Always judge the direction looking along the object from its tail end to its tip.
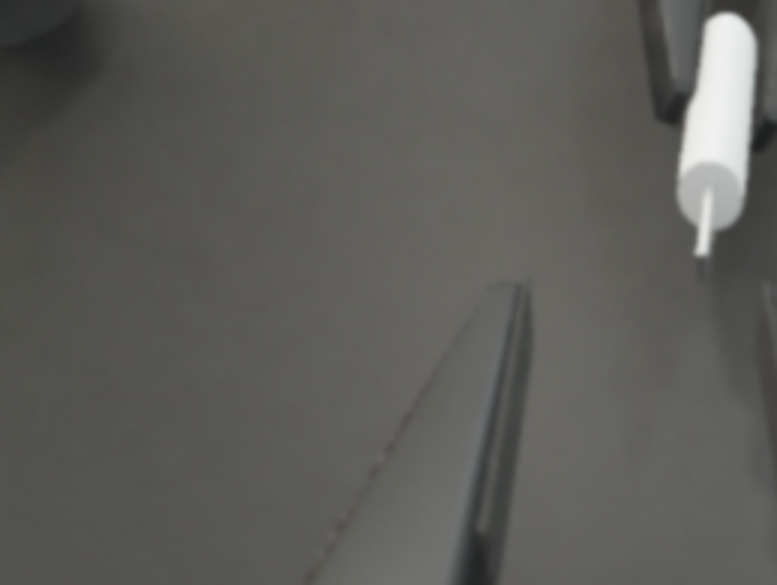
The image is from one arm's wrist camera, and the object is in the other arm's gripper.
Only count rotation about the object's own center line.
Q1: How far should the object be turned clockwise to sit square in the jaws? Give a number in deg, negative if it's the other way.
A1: -21.3
